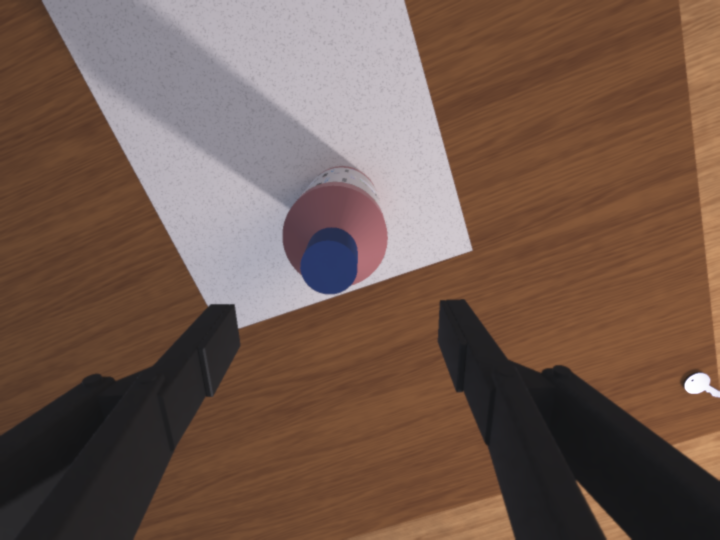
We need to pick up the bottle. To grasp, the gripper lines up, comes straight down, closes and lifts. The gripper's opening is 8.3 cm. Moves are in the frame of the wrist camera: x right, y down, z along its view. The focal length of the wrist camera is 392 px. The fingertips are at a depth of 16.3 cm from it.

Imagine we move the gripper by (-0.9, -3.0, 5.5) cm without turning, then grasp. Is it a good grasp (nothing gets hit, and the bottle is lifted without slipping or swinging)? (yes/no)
yes

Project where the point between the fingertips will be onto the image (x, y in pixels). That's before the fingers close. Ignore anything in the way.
(327, 255)
